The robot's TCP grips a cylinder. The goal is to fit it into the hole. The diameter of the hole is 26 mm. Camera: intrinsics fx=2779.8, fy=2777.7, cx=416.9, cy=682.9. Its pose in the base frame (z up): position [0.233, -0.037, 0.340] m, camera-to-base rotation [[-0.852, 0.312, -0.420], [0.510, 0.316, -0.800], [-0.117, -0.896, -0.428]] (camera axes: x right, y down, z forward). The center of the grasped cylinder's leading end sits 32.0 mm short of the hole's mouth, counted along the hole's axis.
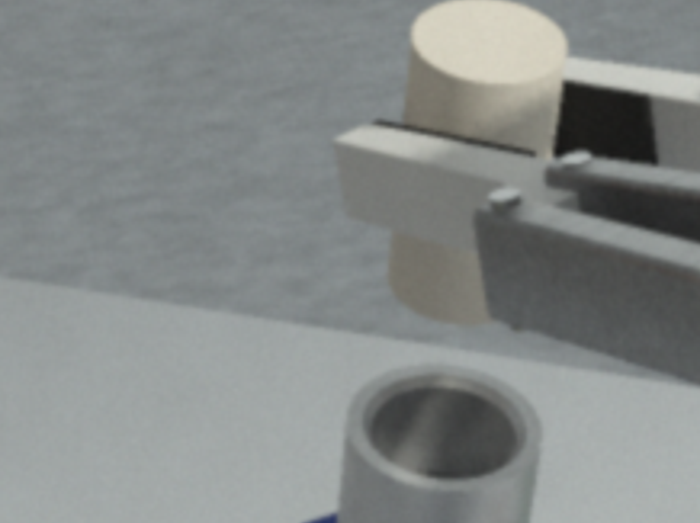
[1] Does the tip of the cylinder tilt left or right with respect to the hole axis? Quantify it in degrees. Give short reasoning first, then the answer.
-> Tip at (459, 280)
30 mm back along its center line: (478, 130)
If it were straight, that would be at (478, 130)
The difference has a component of 0.3 px right
At about 6.21 px/mm, that's 0.3 / 6.21 = 0.0 mm
Its back end leans asin(0.0 / 30) = 0° that way
Answer: 0°
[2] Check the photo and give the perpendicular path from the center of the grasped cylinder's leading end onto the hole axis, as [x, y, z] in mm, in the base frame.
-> [-0.6, 0.0, 0.0]
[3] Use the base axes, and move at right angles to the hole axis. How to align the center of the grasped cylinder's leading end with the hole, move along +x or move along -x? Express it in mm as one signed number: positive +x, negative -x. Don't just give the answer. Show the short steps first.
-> Move right ≈ 0.5 mm, along [-0.81, 0.54, -0.23]
Move farther from the camera ≈ 0.3 mm, along [-0.59, -0.75, 0.31]
x: 0.5 × -0.81 + 0.3 × -0.59 = -0.6 mm
Answer: -0.6
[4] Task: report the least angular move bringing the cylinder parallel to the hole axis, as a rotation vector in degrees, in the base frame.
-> [0, 0, 0]
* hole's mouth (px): (444, 426)
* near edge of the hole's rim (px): (438, 473)
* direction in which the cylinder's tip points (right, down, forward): [-0.09, 0.71, 0.70]
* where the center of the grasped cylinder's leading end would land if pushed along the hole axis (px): (441, 426)
